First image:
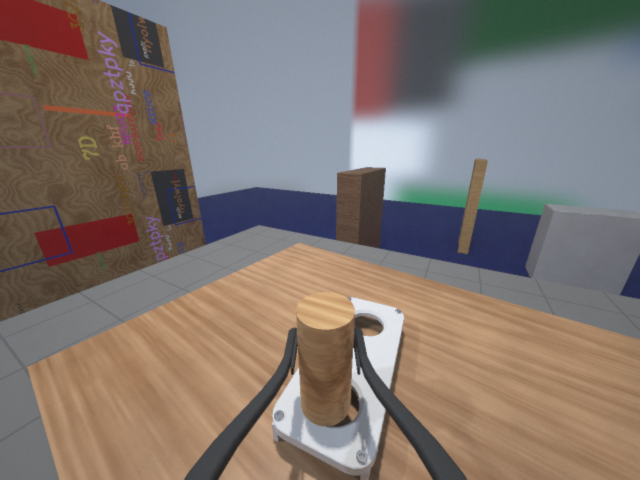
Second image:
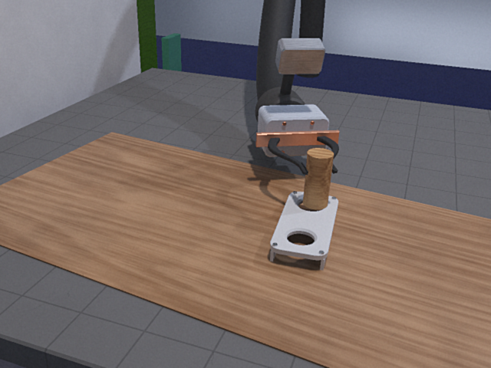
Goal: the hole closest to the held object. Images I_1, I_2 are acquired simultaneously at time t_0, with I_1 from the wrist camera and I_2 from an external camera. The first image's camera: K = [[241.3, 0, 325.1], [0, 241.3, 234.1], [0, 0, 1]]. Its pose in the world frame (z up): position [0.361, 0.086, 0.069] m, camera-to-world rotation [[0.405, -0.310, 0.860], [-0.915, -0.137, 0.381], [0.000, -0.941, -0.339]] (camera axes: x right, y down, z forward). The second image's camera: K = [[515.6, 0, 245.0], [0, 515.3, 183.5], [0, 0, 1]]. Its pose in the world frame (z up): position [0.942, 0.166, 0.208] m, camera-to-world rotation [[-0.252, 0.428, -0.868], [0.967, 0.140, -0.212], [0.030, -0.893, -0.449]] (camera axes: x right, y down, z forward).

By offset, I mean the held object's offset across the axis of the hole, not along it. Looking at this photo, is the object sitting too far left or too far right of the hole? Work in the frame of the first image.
It's sitting too far left.

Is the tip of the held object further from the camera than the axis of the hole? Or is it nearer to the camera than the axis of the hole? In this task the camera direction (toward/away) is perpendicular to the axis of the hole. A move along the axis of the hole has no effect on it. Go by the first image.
nearer

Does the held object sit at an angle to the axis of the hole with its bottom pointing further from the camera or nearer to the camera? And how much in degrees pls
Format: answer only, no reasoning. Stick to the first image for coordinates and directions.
0.0°
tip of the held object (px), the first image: (325, 399)
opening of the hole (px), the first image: (335, 397)
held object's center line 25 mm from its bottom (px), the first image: (325, 364)
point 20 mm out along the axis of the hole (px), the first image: (335, 370)
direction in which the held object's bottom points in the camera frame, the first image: [0.00, 0.94, 0.34]
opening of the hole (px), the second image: (310, 204)
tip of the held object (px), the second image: (315, 203)
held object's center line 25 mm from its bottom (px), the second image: (317, 182)
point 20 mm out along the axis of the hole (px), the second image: (312, 187)
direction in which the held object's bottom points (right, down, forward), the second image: [-0.03, 0.89, 0.45]
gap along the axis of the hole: 0.1 mm
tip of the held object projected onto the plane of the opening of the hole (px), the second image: (315, 203)
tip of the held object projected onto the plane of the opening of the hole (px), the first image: (325, 399)
